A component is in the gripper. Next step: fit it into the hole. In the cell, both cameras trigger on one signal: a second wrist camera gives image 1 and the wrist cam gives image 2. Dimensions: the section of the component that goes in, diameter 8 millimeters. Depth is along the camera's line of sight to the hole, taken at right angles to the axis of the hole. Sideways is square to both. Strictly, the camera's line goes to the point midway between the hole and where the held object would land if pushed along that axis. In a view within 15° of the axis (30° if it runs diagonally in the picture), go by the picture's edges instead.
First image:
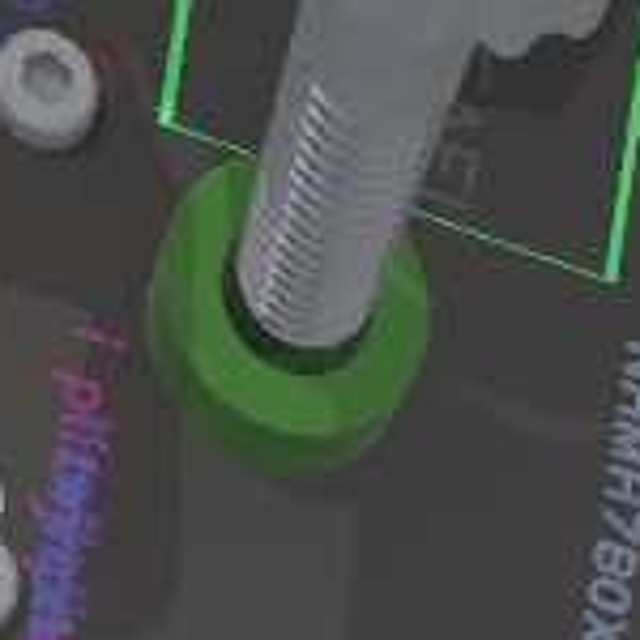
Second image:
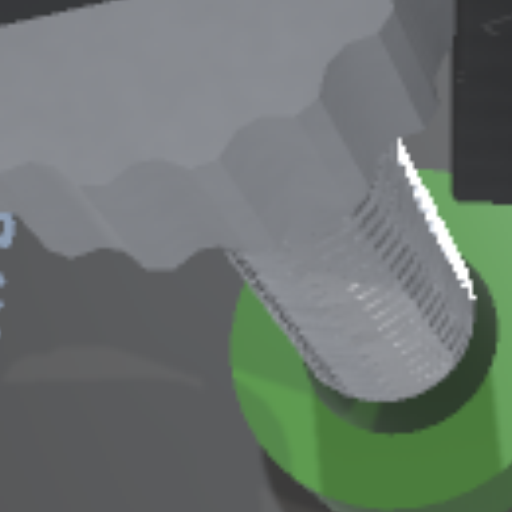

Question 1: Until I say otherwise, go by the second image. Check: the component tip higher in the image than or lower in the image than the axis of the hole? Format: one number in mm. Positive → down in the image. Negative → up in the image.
-0.2
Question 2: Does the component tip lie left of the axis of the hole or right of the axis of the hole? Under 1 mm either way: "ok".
ok
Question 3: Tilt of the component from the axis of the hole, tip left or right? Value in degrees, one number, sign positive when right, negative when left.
-4
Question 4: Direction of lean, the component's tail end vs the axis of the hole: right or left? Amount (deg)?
right, 4 degrees
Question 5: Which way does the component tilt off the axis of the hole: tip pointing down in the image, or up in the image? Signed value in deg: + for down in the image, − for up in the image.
1
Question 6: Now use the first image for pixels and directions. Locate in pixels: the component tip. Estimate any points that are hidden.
(306, 278)
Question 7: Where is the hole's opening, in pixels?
(297, 294)
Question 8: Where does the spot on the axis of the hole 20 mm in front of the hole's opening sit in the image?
(398, 65)
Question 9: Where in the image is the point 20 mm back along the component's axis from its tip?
(382, 41)
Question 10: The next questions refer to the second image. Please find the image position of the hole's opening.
(398, 335)
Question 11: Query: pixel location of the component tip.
(386, 317)
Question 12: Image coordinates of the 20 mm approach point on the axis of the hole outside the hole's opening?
(263, 184)
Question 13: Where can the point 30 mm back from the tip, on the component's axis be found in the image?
(216, 41)
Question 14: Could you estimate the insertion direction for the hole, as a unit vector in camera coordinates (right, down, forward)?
[0.32, 0.37, 0.87]
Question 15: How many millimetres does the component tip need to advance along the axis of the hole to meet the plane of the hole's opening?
2.1 mm
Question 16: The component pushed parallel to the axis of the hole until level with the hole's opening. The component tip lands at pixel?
(398, 330)
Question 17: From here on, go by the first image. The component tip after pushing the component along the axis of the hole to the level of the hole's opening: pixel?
(297, 298)
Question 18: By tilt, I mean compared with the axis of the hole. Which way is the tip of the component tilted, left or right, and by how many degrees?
Right, 3 degrees
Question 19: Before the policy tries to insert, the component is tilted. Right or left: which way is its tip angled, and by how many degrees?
Right, 3 degrees
